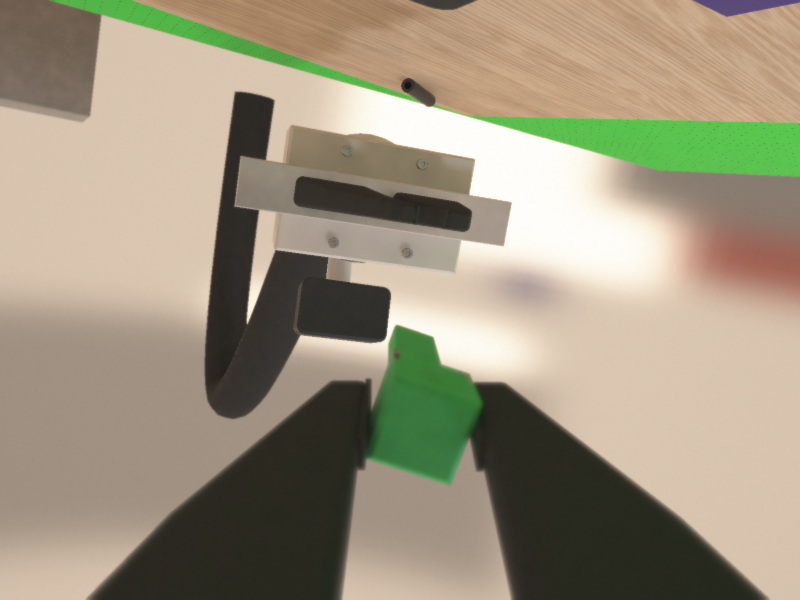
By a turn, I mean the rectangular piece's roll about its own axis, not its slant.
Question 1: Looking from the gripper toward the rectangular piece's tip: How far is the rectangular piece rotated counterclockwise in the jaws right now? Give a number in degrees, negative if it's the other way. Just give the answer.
-19
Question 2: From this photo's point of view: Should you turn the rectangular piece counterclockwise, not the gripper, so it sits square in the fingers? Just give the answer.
yes
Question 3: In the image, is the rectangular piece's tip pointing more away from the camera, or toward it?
away
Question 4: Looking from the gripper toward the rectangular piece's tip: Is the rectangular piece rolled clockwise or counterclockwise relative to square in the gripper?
clockwise
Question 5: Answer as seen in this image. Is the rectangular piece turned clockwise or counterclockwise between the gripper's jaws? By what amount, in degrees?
clockwise, 19°
